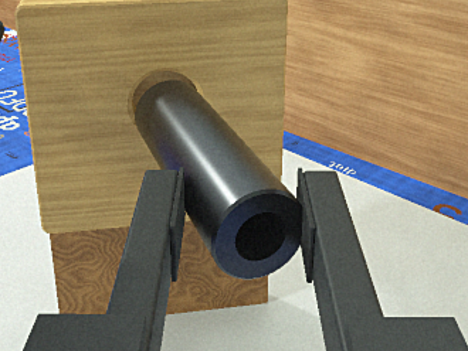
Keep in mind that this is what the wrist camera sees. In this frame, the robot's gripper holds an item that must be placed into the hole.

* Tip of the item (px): (169, 113)
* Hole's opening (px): (166, 104)
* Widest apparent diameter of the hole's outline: 68 px
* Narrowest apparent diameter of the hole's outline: 62 px
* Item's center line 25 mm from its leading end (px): (189, 140)
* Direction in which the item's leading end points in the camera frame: [-0.34, -0.34, 0.88]
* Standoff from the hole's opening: 18.4 mm
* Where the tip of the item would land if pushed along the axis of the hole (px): (165, 95)
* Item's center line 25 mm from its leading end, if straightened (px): (175, 142)
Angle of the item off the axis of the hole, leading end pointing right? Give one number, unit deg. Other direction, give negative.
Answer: -11
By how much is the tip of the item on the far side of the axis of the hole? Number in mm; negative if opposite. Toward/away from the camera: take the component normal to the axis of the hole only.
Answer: -3.8
